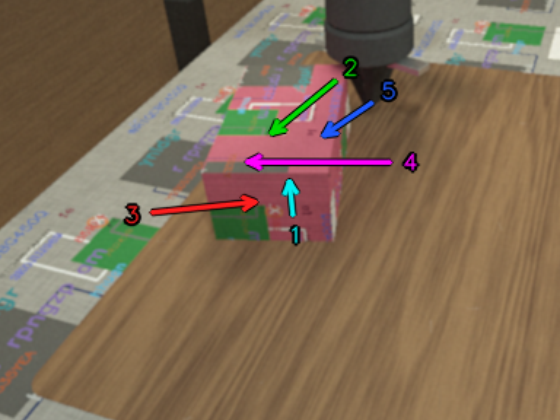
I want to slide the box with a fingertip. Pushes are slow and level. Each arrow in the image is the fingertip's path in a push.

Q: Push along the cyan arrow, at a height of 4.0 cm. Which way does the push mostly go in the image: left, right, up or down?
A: up

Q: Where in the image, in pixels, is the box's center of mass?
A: [286, 145]

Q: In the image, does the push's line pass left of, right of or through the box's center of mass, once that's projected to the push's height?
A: Through it

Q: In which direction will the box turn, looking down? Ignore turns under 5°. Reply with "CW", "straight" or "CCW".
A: straight
